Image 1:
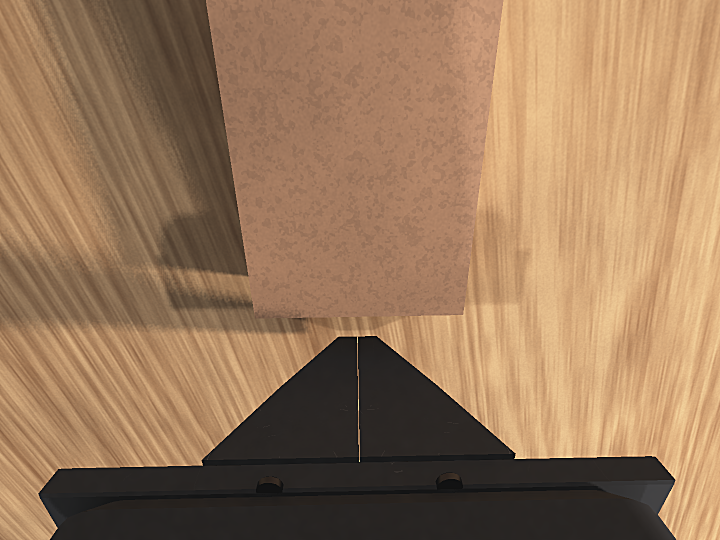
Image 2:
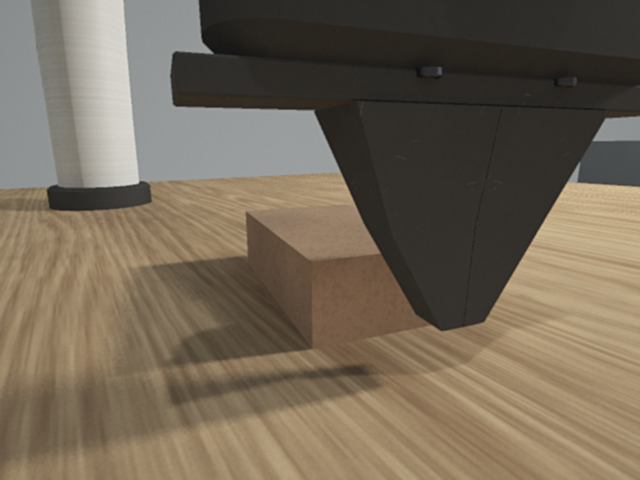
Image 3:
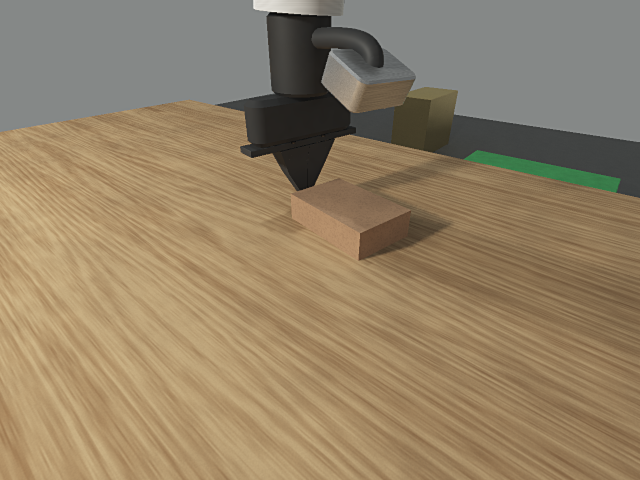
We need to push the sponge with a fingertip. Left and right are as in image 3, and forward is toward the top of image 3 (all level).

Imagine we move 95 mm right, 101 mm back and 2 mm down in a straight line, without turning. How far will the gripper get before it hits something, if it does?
About 15 mm
